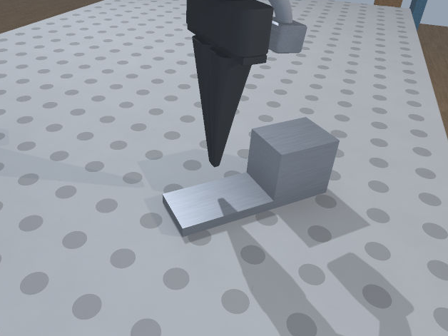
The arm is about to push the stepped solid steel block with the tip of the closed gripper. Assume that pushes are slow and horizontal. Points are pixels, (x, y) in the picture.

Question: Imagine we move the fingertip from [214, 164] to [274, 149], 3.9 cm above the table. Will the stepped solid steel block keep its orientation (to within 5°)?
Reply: No
